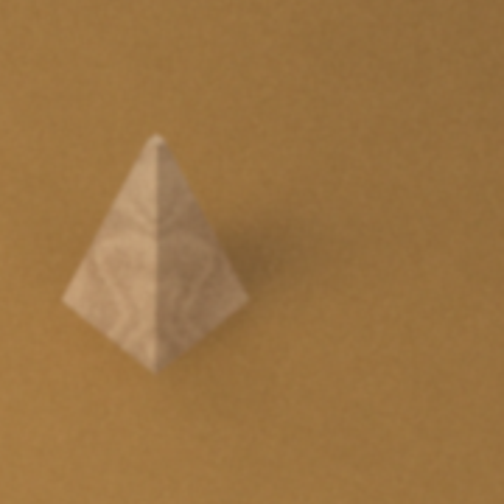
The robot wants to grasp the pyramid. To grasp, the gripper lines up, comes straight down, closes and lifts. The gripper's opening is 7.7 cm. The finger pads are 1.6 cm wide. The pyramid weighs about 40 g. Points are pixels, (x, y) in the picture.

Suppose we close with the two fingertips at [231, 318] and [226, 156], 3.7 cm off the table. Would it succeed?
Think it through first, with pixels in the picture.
Way in: clear.
The fingers overlap it by 0.5 cm from their tips.
They meet a corner or a slope.
That's too steep for friction to hold.
Answer: No
